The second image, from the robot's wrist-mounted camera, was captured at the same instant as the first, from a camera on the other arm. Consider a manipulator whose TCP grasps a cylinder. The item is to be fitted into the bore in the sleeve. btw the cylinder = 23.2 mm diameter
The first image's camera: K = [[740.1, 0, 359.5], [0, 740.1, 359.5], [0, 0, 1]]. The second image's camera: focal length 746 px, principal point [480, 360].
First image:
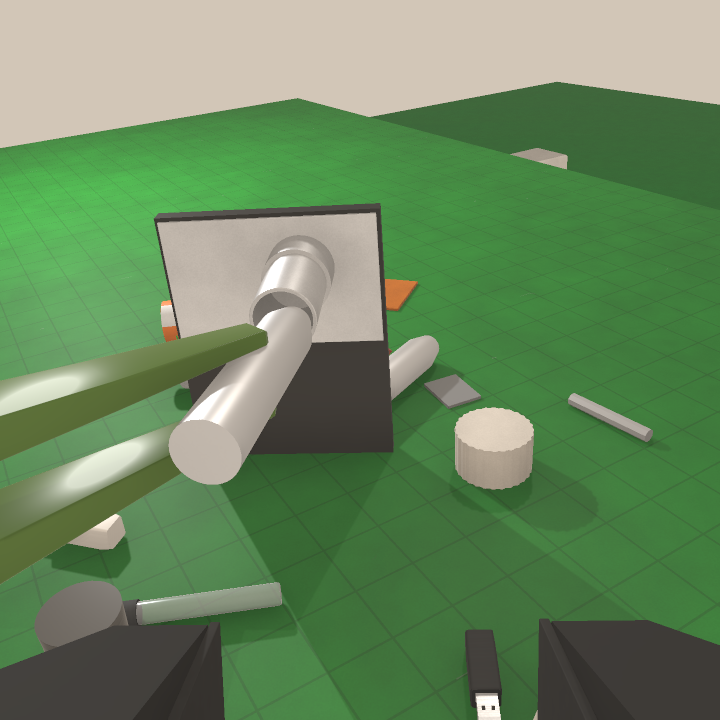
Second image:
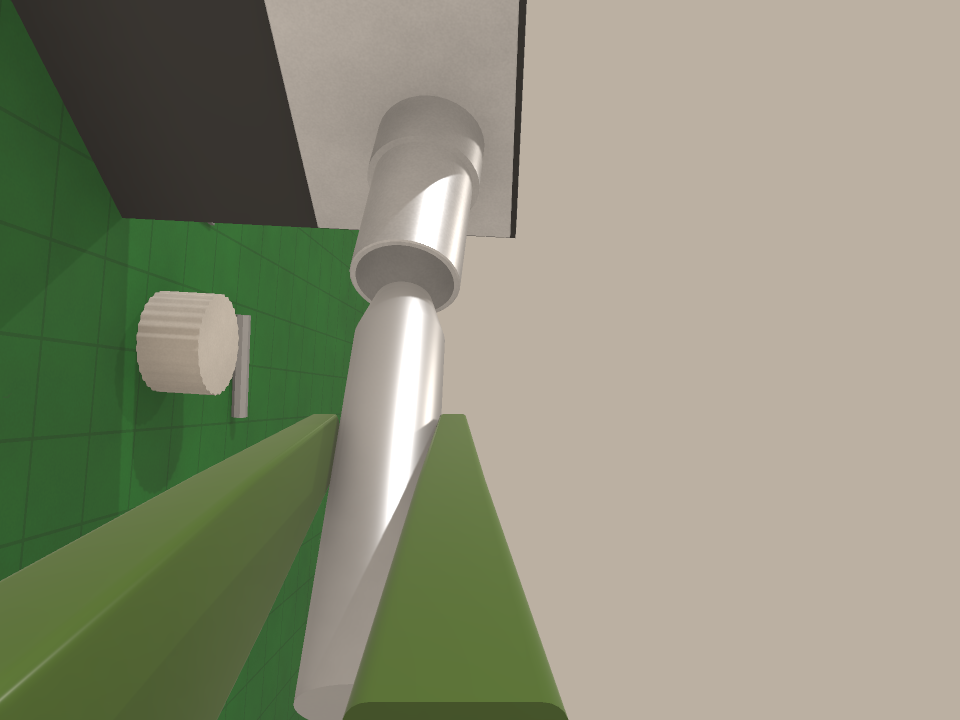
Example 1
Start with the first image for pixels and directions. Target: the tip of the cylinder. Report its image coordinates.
[293, 323]
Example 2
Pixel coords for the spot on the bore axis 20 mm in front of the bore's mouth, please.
[275, 341]
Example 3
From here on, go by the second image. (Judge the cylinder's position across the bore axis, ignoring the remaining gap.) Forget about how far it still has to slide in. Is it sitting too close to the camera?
No
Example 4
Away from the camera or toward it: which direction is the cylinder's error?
Away from the camera.
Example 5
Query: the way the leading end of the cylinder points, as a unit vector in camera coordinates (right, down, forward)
[0.00, -0.73, 0.69]
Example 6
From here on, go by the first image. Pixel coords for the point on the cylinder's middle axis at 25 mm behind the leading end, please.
[277, 347]
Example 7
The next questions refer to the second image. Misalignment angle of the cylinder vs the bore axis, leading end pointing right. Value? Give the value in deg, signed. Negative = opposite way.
-3
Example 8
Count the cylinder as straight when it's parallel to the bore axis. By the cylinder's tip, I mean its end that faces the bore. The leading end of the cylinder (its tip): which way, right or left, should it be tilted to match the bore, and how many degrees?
Right, 3°
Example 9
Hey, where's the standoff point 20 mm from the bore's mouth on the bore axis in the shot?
[393, 339]
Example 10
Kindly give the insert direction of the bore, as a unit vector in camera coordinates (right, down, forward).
[0.08, -0.79, 0.60]
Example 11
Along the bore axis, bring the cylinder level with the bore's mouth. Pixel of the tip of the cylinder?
[405, 293]
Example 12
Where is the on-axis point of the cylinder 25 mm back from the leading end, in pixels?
[396, 372]
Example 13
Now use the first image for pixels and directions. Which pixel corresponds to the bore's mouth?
[282, 319]
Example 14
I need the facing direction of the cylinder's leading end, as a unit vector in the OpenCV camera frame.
[0.18, -0.42, 0.89]
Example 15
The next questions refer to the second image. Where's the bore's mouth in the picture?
[404, 281]
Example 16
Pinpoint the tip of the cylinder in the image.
[403, 303]
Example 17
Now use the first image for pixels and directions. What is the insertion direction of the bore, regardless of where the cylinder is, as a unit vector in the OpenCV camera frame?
[0.07, -0.49, 0.87]
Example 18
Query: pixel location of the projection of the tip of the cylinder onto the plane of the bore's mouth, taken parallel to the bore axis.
[294, 319]
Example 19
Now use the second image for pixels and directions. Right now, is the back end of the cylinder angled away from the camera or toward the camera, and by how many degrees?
Toward the camera, 7 degrees
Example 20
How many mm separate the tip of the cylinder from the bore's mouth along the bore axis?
3.6 mm
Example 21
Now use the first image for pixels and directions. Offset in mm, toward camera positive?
1.7 mm
